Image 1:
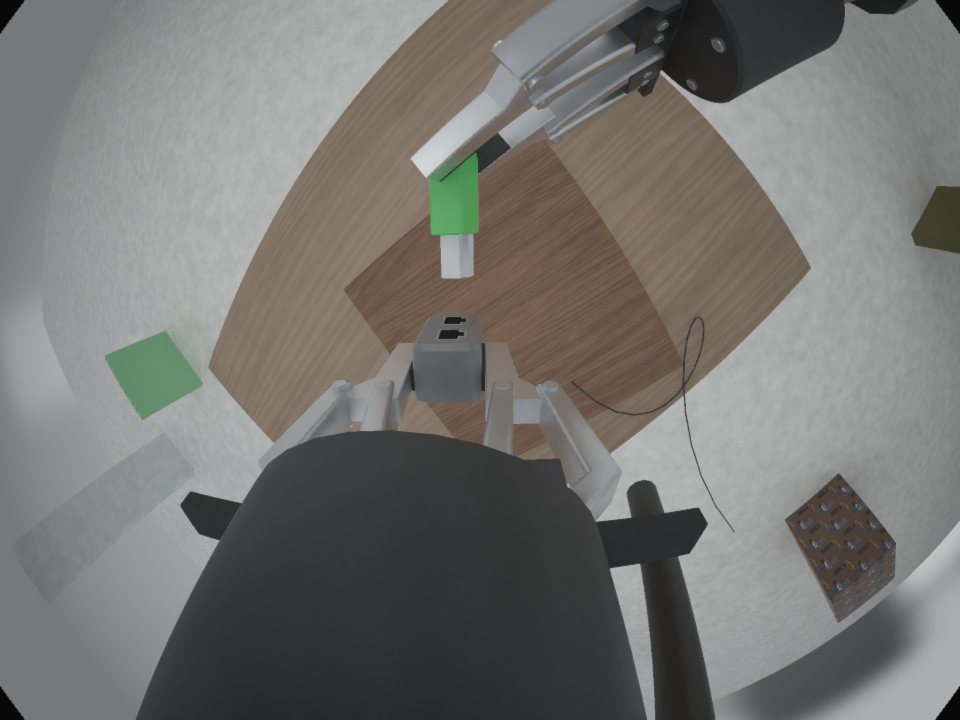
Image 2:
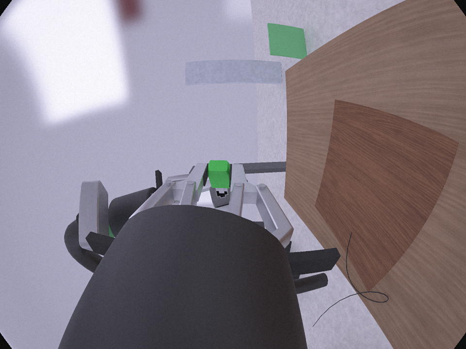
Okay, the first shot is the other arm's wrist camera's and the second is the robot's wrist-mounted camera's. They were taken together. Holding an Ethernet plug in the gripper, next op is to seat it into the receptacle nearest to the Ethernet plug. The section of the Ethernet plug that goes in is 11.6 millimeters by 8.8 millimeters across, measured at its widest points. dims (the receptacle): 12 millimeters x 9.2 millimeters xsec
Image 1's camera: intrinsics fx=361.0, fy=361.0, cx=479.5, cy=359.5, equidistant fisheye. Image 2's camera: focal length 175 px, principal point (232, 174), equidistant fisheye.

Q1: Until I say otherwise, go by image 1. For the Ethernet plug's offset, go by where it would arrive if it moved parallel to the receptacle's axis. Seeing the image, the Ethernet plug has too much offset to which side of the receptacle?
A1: The right
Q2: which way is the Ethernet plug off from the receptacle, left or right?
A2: right
